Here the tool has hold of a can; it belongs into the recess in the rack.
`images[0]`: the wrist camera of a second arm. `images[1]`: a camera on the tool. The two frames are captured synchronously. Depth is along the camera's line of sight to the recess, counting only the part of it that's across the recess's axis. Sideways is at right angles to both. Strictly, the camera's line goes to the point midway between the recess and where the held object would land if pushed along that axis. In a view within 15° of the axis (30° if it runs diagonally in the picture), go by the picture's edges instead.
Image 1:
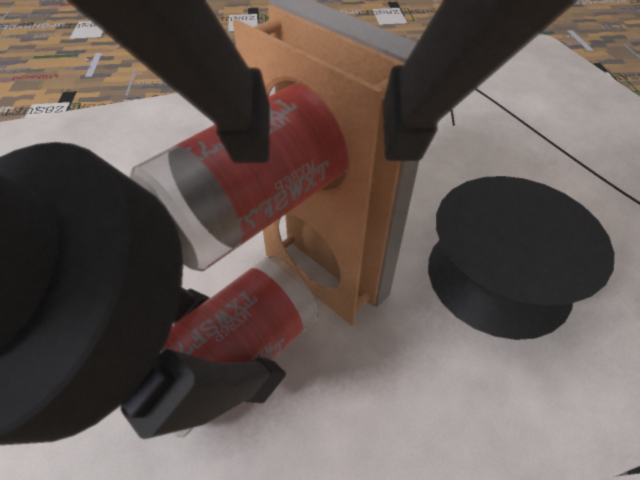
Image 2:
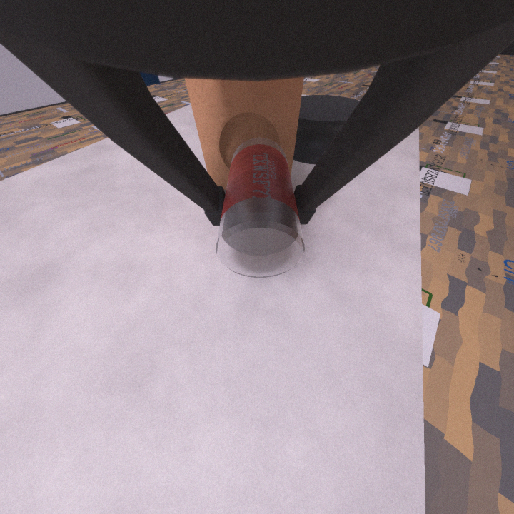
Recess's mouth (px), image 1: (306, 254)
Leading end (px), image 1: (292, 287)
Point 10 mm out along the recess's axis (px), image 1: (293, 264)
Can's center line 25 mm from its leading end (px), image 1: (257, 315)
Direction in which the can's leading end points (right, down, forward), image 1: [0.70, -0.54, 0.47]
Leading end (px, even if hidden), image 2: (259, 167)
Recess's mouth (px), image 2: (249, 150)
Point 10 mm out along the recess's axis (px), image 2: (249, 155)
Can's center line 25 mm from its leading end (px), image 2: (259, 185)
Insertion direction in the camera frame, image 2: [0.00, -0.80, 0.60]
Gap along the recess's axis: 18.4 mm
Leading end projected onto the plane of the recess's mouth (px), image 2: (259, 156)
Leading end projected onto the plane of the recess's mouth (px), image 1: (316, 267)
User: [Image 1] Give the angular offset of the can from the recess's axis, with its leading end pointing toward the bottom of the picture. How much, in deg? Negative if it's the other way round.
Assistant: 0
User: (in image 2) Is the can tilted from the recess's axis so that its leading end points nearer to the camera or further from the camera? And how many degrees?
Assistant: 0°
